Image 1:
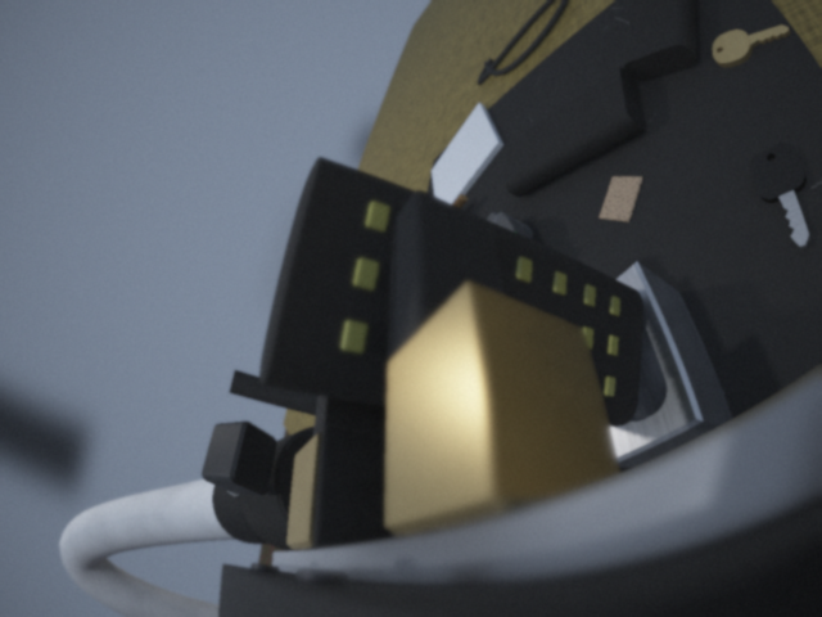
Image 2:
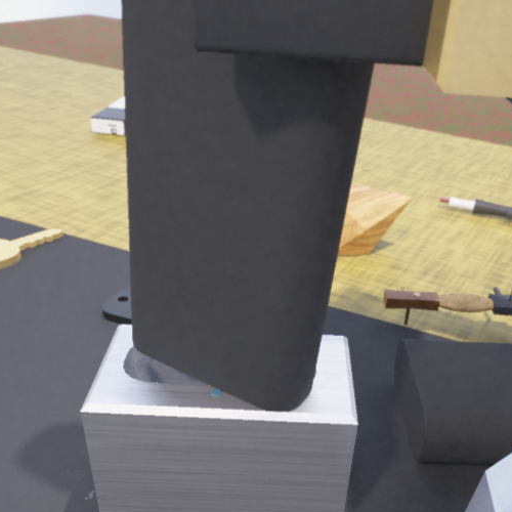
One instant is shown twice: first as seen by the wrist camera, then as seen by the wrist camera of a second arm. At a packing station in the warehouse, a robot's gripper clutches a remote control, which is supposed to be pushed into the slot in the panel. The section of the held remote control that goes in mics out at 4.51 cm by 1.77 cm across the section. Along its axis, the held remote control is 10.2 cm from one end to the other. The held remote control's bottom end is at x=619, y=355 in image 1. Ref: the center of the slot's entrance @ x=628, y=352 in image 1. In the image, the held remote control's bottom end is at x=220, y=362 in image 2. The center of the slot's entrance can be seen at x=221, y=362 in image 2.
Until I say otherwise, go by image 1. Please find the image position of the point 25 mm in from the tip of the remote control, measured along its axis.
x=571, y=342
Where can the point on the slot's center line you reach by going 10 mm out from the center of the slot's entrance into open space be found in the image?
x=610, y=345
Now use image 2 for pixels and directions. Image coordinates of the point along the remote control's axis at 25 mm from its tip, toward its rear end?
x=227, y=267
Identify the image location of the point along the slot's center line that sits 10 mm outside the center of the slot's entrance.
x=220, y=326
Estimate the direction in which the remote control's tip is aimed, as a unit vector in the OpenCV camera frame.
[-0.13, 0.79, 0.60]
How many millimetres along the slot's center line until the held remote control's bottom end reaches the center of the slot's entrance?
1.8 mm
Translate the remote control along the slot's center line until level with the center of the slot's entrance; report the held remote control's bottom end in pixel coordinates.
x=220, y=368
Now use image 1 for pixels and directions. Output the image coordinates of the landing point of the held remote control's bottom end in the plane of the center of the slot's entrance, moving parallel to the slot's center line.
x=622, y=356
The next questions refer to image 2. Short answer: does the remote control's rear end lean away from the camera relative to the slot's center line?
no
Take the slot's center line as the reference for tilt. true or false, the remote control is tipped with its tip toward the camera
false
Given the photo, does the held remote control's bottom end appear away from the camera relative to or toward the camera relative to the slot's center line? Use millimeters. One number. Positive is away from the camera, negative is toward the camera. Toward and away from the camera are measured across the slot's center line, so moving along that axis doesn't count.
-2.5
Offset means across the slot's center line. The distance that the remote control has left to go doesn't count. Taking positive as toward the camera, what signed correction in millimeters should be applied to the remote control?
-2.5 mm
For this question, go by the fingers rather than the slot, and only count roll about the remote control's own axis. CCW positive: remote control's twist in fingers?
-28°
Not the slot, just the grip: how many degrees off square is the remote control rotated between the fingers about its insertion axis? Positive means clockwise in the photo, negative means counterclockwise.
28°
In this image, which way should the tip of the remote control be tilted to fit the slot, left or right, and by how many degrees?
Right, 4 degrees
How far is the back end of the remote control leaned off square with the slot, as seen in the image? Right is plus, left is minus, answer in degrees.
4°
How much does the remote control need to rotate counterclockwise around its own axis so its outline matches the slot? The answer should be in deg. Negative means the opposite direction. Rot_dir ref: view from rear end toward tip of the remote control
28
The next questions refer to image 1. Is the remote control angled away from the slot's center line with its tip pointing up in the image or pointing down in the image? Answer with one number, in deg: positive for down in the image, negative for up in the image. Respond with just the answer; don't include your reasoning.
-4
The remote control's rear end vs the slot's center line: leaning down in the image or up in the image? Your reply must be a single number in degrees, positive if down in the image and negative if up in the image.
4
